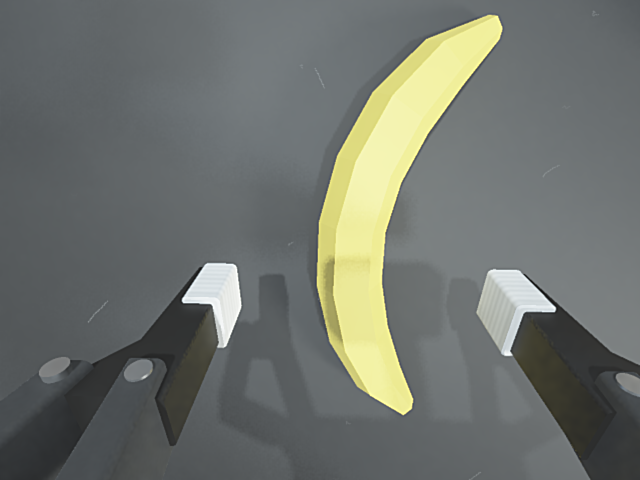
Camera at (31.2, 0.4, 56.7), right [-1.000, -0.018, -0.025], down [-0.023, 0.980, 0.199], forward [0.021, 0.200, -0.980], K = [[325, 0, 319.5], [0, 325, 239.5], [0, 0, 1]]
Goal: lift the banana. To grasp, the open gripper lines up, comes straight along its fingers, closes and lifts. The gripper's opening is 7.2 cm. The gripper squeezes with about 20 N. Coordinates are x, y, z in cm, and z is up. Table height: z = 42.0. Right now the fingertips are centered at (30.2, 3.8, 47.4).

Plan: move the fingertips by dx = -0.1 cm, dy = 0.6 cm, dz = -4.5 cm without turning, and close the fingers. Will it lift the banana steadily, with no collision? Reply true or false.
true

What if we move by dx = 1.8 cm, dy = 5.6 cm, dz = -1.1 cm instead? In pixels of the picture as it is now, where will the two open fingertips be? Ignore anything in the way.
(202, 420) and (398, 427)

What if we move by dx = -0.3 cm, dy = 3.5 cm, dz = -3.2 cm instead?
(269, 341) and (443, 346)

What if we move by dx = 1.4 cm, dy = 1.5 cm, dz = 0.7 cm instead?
(185, 342) and (437, 349)

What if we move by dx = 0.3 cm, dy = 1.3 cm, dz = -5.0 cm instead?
(262, 275) and (420, 279)

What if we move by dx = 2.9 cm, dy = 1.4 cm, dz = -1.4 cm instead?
(169, 307) and (373, 312)

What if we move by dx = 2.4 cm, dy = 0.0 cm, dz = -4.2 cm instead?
(210, 251) and (378, 255)
